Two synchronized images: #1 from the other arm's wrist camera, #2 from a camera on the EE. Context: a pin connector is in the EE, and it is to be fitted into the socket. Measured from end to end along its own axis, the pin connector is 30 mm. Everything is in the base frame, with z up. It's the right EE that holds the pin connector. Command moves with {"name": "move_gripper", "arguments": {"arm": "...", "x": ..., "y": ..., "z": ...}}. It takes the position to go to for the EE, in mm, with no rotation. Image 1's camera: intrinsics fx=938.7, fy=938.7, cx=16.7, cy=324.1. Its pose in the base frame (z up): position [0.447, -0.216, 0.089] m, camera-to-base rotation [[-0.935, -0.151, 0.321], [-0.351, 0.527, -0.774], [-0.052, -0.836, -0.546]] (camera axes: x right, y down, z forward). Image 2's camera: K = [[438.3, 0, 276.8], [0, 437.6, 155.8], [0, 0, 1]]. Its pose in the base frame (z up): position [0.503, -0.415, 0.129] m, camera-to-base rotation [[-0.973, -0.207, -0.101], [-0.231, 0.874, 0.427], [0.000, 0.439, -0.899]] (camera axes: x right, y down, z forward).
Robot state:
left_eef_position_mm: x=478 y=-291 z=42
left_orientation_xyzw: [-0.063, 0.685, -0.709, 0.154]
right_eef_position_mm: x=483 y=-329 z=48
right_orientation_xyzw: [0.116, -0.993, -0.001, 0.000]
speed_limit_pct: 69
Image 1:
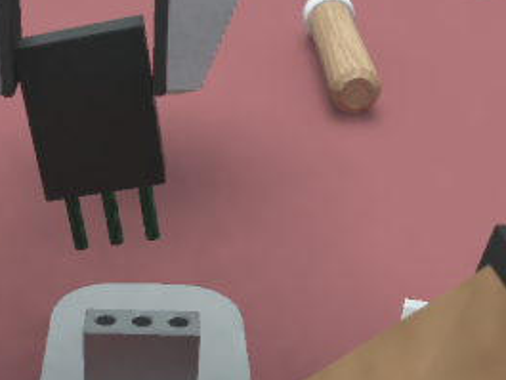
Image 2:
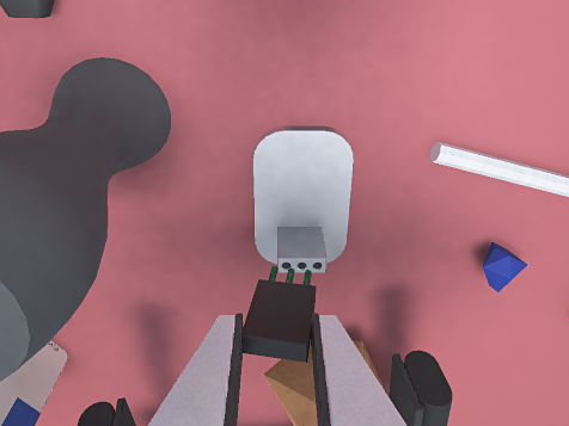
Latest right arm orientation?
[0.116, -0.993, -0.001, 0.000]
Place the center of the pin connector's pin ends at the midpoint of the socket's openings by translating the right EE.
{"name": "move_gripper", "arguments": {"arm": "right", "x": 478, "y": -324, "z": 39}}
